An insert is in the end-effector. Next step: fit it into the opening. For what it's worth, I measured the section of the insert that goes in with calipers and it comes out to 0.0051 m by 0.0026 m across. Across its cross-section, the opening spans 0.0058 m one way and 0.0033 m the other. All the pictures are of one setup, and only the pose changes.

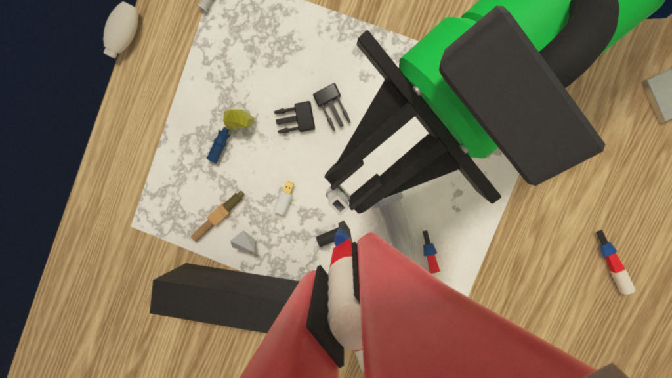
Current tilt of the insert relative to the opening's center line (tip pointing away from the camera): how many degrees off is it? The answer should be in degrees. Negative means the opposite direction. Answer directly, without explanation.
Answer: 0
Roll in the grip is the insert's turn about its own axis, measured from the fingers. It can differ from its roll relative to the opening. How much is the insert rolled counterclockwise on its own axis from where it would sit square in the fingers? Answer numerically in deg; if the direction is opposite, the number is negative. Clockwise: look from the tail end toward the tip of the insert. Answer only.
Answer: -3
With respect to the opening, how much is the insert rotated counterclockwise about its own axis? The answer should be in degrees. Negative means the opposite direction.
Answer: -10
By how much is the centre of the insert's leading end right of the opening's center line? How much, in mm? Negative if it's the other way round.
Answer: +2
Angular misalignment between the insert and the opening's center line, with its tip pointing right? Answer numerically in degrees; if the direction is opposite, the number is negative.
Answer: 0
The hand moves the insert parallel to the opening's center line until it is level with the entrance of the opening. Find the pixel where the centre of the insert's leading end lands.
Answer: (342, 207)

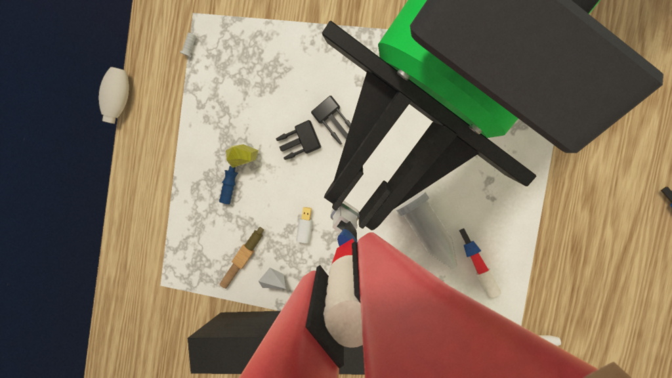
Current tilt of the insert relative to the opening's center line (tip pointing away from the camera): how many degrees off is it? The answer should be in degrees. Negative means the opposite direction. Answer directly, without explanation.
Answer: -1
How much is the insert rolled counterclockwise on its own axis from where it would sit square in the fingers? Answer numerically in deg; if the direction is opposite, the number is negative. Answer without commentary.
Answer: -2
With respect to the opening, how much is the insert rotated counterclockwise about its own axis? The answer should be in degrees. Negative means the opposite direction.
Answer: -22
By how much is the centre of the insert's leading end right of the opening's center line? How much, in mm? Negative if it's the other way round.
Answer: +2
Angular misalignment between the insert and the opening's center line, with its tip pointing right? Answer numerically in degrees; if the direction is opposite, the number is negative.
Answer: +1
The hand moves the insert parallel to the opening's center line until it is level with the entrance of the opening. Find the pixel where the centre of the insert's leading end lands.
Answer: (350, 227)

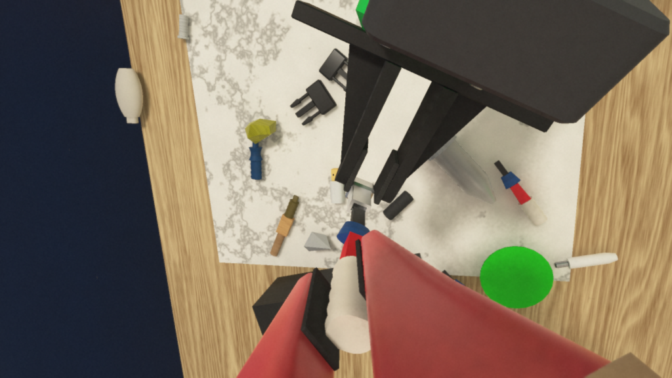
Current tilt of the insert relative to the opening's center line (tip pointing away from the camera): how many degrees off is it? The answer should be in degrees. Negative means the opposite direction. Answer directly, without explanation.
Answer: 0
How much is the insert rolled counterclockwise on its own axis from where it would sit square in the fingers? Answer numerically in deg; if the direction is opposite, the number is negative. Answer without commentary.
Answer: +32
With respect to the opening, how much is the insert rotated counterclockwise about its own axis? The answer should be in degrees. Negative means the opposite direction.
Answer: 0
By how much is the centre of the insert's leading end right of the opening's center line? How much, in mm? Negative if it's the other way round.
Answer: 0
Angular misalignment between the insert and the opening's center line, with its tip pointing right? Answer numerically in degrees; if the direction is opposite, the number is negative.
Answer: 0
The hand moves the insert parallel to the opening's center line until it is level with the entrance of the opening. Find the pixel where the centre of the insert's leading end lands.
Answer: (358, 208)

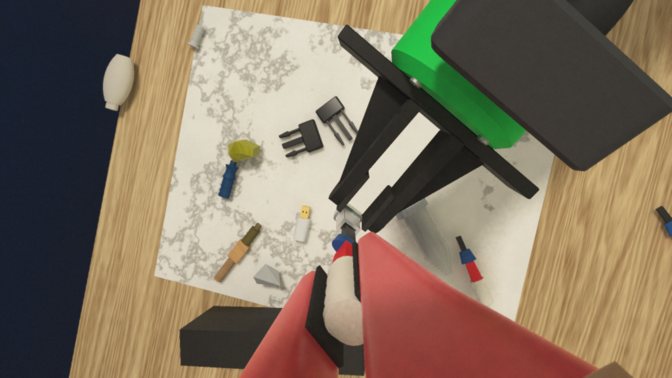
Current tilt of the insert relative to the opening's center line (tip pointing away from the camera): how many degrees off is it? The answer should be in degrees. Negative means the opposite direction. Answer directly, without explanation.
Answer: 0
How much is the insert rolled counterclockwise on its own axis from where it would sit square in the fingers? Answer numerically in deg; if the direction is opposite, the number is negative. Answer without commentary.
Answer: +17
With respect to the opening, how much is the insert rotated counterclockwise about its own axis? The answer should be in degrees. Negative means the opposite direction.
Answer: 0
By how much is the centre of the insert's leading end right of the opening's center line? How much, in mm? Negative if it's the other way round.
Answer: 0
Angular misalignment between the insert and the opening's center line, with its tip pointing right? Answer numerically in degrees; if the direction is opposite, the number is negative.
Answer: 0
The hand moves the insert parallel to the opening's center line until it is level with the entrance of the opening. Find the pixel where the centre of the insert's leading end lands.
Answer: (348, 229)

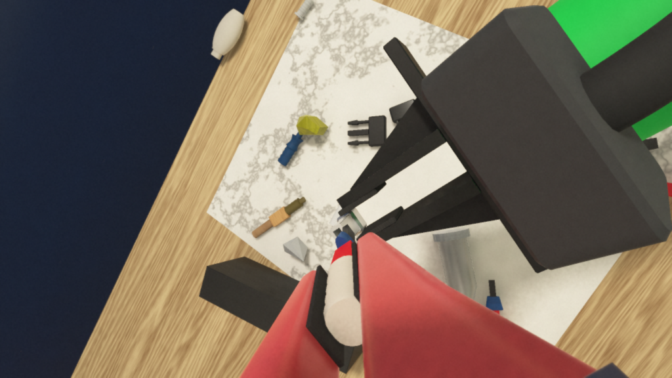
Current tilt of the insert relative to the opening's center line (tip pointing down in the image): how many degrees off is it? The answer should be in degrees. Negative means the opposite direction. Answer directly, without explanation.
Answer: 0
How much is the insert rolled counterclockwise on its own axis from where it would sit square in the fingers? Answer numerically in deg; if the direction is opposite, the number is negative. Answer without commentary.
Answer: 0
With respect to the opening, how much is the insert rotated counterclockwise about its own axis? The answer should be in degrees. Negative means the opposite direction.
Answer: -1
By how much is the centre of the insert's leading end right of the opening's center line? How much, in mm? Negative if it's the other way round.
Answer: +4
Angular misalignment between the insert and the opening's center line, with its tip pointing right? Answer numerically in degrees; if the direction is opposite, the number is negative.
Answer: -16
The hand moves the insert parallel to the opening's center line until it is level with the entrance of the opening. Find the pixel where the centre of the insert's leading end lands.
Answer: (349, 229)

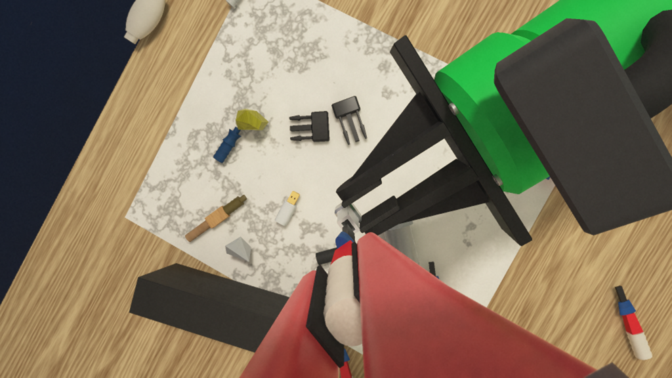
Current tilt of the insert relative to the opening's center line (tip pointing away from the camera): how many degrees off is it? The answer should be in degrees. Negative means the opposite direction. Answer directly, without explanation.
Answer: 0
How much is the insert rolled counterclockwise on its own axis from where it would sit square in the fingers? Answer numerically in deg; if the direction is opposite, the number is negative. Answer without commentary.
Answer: 0
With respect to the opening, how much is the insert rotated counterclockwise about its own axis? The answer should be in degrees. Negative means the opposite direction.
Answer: 0
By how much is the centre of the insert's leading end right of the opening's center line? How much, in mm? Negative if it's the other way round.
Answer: 0
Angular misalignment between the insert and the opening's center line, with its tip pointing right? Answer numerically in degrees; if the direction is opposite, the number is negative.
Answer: 0
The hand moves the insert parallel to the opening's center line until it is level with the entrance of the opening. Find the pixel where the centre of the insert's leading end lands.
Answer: (348, 226)

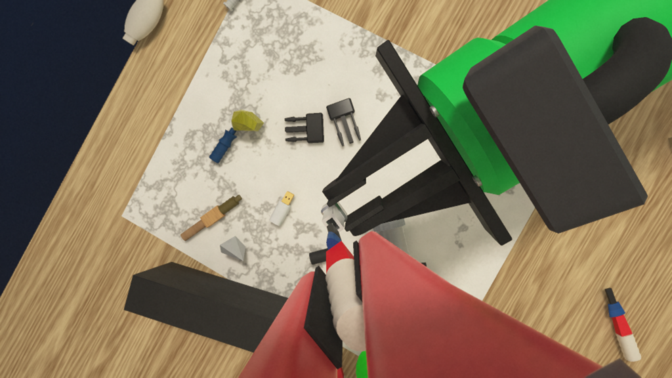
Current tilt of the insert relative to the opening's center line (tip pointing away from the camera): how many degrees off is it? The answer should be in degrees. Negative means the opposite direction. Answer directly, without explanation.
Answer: -1
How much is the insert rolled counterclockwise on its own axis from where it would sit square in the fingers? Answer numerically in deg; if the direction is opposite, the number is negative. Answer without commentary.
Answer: 0
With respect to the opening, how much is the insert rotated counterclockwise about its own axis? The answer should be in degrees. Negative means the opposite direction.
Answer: 0
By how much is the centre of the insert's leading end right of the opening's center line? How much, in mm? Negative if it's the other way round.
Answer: 0
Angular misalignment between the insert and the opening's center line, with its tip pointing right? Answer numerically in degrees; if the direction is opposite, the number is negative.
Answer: -8
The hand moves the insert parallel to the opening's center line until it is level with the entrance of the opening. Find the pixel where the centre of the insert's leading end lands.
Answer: (333, 222)

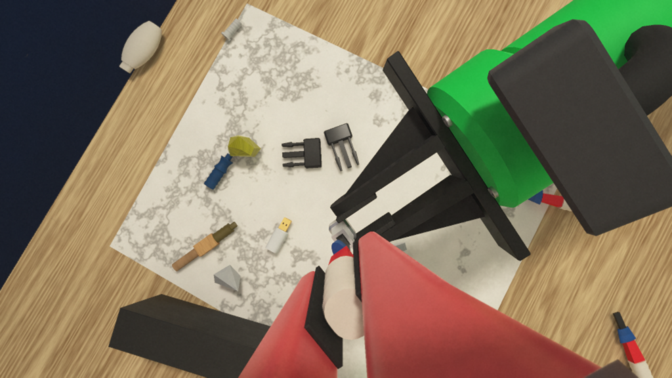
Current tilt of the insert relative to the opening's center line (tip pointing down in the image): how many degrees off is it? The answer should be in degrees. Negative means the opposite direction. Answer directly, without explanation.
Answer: 0
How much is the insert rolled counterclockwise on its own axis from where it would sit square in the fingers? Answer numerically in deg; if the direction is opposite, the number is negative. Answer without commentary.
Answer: 0
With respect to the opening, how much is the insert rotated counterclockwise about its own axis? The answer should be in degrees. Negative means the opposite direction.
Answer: 0
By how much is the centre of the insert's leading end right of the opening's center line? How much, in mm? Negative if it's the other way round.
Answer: 0
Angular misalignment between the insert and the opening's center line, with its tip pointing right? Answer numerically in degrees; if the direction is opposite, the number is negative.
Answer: 0
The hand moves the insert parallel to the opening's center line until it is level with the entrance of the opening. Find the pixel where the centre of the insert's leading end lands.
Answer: (343, 241)
